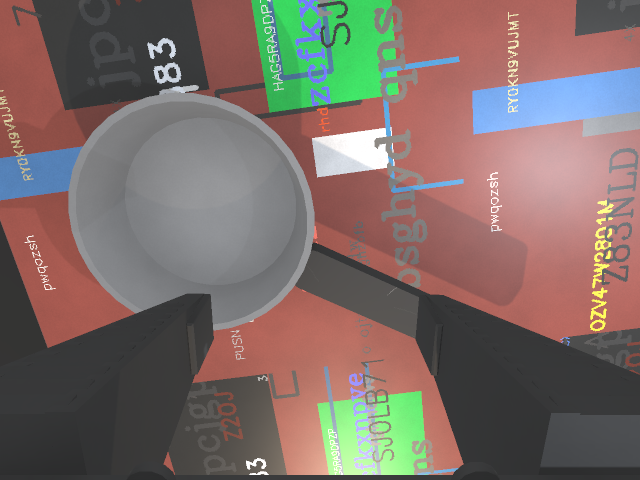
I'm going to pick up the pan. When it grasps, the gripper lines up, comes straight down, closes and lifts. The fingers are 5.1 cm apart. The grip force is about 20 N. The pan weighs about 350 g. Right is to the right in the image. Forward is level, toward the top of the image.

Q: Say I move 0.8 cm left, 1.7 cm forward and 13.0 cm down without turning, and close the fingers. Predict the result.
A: It swings in the fingers, since they grip too far from its center of mass.
